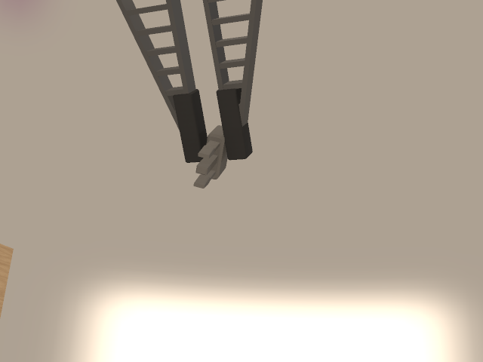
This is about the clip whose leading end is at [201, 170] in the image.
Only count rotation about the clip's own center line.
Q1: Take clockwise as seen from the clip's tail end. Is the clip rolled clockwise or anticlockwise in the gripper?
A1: anticlockwise
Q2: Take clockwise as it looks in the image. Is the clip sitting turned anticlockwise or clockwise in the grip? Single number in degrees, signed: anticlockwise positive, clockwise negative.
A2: -19
